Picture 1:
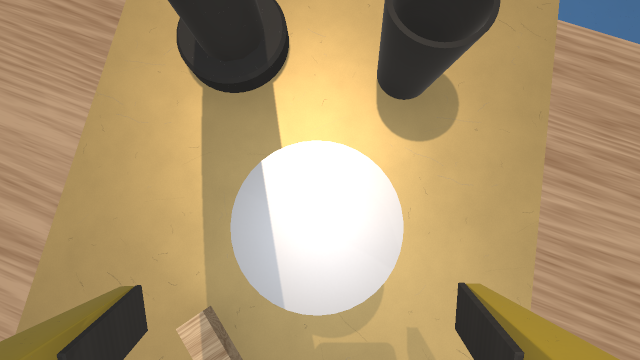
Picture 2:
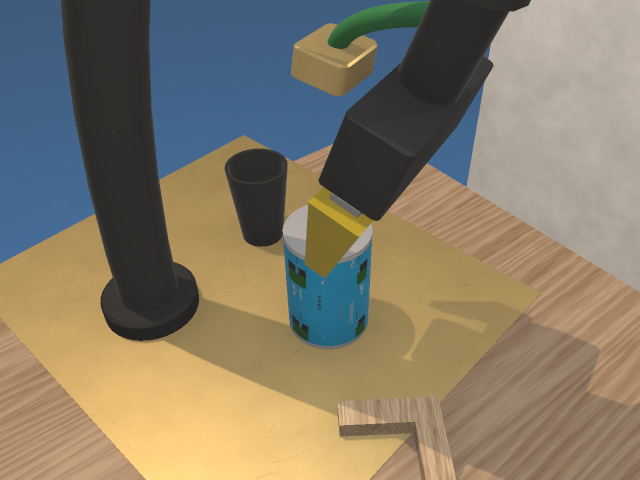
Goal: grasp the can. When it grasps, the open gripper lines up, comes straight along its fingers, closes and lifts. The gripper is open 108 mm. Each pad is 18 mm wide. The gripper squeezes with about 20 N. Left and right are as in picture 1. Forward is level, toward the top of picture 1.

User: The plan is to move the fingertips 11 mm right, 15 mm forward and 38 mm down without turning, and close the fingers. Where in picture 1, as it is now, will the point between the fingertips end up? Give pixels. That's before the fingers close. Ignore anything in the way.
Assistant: (329, 254)

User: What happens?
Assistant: It's held firmly, and lifts cleanly.
